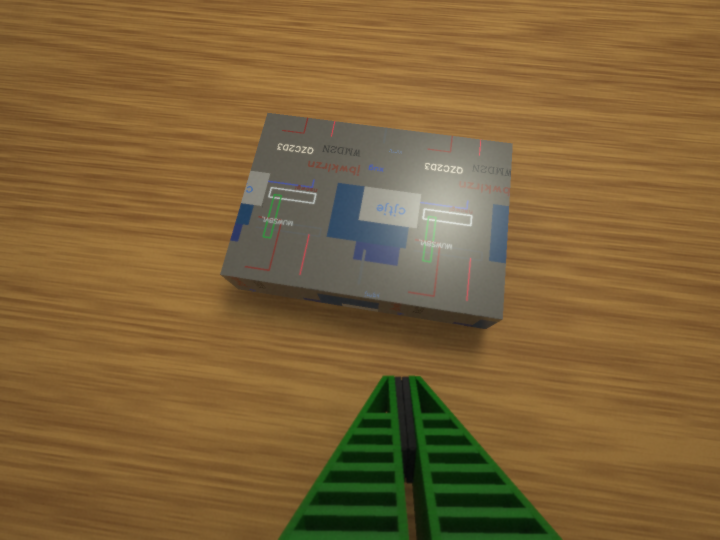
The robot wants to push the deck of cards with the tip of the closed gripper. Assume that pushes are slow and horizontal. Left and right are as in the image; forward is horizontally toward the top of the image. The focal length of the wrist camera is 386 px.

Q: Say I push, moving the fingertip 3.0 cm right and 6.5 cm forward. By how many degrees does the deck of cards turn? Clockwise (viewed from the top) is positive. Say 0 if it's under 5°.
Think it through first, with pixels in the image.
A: The push goes from [400, 393] to [473, 212].
In the image, it goes mostly up.
The center of mass is at [373, 217].
The push's line passes right of the center of mass.
Pushing up, right of the center of mass, turns it counterclockwise.
Answer: -40

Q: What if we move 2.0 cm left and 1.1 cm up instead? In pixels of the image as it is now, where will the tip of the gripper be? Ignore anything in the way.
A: [335, 393]

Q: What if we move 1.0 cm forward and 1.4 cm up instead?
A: [403, 359]

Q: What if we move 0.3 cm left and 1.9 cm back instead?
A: [393, 458]

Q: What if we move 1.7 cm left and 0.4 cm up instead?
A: [346, 393]
